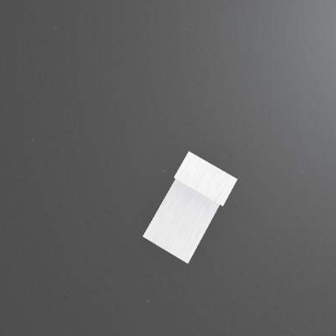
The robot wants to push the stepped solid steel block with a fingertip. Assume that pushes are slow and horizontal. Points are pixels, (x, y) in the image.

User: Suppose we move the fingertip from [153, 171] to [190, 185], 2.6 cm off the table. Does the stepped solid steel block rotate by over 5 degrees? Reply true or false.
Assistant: true
